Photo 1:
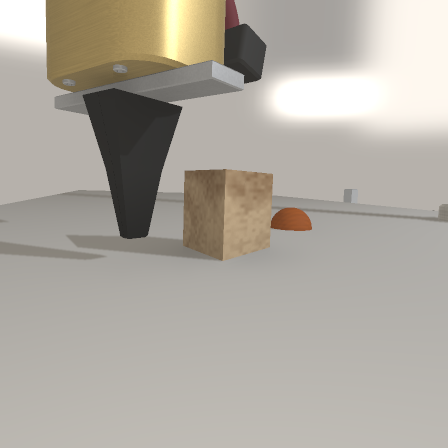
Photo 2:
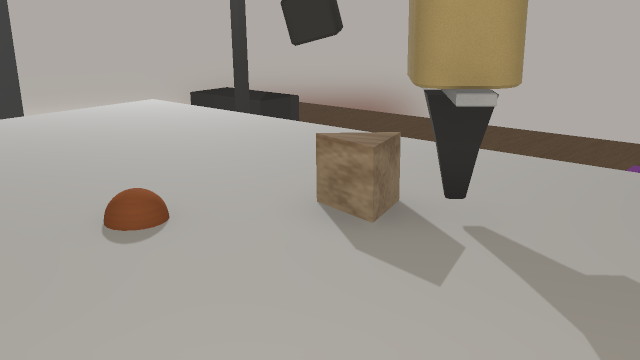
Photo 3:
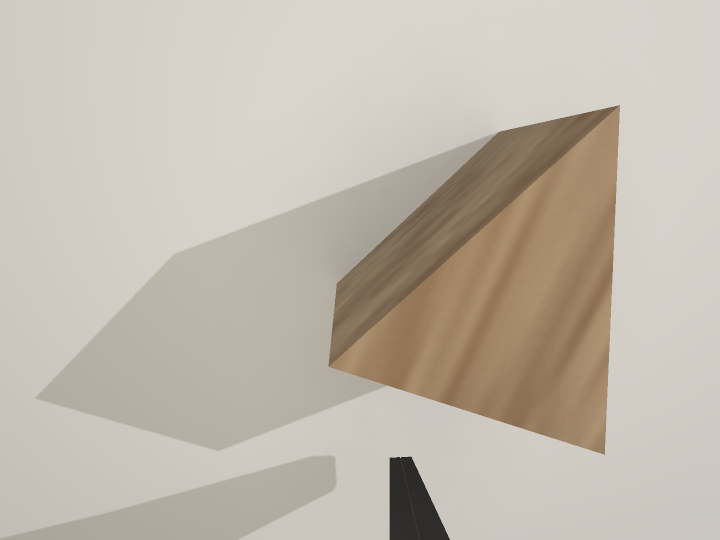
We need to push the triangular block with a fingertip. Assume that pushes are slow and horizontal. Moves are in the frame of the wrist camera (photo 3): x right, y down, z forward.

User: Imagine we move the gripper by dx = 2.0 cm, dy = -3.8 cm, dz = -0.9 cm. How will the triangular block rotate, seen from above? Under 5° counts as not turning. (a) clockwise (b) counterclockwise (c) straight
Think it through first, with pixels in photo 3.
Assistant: The push goes from (400, 474) to (493, 325).
In photo 3, it goes mostly up.
The center of mass is at (471, 280). Projected to the push's height, it's at (457, 267).
The push's line passes right of the center of mass.
Pushing up, right of the center of mass, turns it counterclockwise.
Answer: b

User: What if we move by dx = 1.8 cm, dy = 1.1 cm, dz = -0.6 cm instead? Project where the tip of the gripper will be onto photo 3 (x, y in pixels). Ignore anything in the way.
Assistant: (479, 533)

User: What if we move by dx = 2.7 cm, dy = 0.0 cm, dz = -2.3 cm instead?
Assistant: (554, 532)

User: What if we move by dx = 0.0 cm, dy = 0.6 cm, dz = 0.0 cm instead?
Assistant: (399, 500)
